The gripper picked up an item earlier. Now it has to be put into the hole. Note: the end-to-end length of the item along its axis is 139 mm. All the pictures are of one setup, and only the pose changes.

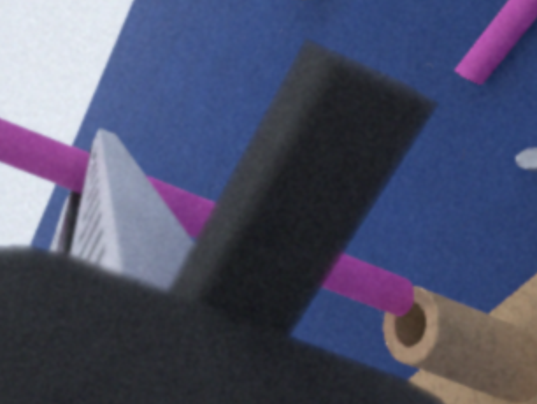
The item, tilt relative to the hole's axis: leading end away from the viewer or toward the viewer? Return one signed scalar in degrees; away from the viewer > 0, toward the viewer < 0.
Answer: 0

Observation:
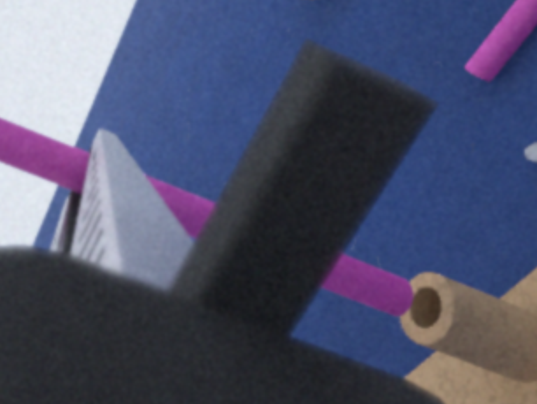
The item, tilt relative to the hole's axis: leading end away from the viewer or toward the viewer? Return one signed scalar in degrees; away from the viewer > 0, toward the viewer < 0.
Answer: 0

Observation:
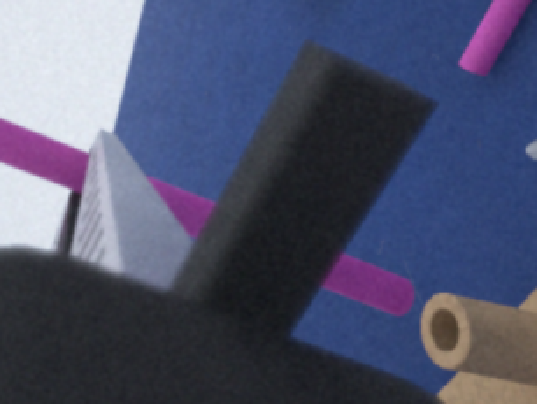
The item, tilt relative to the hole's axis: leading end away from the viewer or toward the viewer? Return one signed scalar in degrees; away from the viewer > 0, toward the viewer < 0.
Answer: 5

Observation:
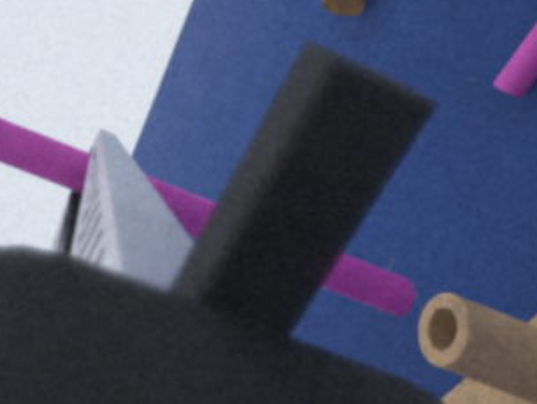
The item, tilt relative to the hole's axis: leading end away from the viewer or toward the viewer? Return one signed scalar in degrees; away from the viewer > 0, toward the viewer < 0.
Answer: 6

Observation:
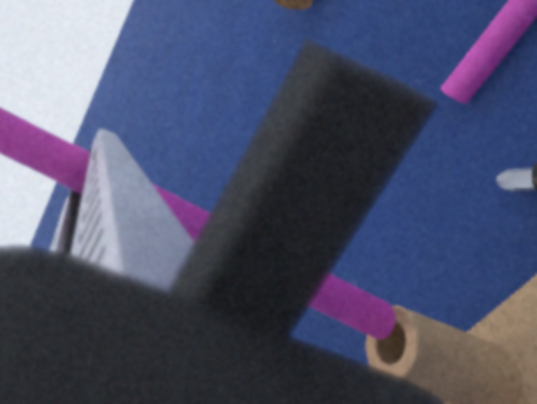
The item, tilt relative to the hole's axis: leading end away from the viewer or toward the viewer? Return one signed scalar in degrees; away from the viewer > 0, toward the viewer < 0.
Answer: 3
